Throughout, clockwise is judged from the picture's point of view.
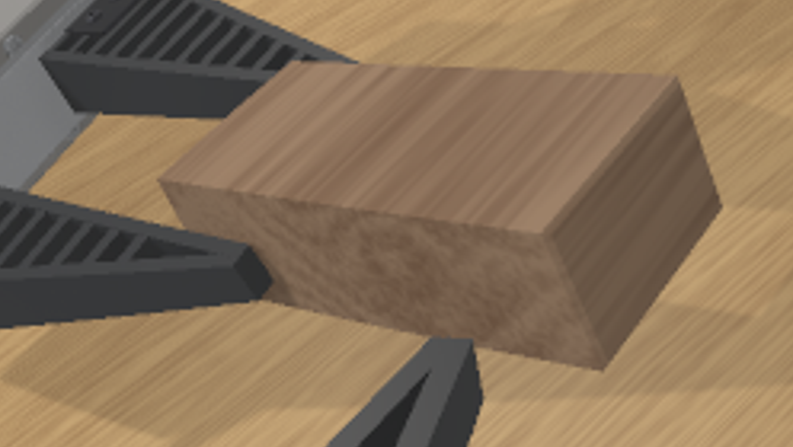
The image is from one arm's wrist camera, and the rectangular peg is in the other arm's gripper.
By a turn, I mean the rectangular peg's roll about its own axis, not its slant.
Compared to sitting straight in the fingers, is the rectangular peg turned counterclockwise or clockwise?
clockwise
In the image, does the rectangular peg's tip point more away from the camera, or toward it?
toward
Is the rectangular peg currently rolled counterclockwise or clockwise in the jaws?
clockwise
